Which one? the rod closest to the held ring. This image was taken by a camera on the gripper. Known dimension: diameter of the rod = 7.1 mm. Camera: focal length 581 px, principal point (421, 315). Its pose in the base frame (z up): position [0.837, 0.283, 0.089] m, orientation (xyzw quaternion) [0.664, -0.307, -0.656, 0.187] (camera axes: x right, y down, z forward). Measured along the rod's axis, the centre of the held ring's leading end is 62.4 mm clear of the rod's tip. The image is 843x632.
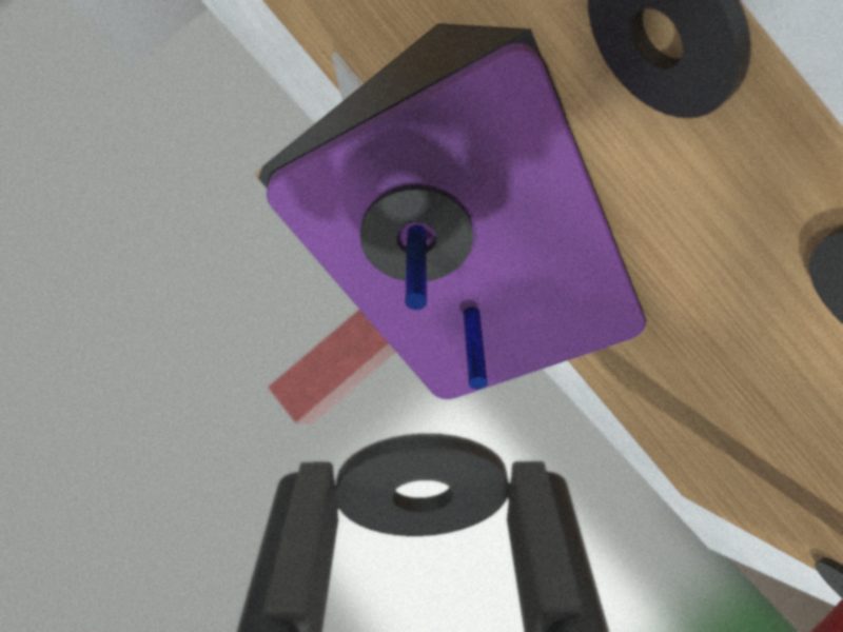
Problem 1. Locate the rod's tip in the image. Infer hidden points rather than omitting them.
(416, 302)
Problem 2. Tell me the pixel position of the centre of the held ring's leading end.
(422, 481)
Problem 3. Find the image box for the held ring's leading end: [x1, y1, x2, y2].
[336, 432, 507, 521]
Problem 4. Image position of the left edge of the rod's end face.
(404, 302)
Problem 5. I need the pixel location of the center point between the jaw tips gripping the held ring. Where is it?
(422, 491)
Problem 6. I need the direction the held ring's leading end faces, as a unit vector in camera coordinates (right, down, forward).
[-0.05, -0.69, 0.72]
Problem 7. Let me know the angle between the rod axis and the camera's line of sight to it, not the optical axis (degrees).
43
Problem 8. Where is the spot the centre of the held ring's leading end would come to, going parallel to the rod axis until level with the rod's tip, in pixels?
(421, 300)
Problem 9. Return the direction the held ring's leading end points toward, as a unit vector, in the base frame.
[-0.59, 0.66, -0.47]
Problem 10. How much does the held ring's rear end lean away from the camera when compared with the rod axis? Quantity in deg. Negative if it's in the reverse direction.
0
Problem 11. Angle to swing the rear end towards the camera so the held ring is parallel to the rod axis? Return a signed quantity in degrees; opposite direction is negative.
0
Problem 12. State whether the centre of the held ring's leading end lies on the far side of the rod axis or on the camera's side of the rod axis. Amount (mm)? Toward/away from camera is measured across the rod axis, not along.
0.6 mm to the camera's side
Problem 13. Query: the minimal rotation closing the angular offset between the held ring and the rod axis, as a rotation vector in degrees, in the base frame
[-2, -1, 1]
